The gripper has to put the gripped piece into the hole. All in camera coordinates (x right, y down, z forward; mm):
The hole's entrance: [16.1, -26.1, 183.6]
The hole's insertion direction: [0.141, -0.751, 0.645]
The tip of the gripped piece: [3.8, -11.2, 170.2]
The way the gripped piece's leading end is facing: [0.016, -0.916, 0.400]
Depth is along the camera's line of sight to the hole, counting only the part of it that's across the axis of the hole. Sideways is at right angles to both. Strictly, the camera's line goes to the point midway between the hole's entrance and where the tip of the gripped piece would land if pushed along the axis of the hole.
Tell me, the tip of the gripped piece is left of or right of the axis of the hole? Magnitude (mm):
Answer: 9.4 mm left
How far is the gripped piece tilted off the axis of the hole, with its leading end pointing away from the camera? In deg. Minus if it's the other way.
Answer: -17
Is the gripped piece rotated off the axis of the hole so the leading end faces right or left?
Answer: left
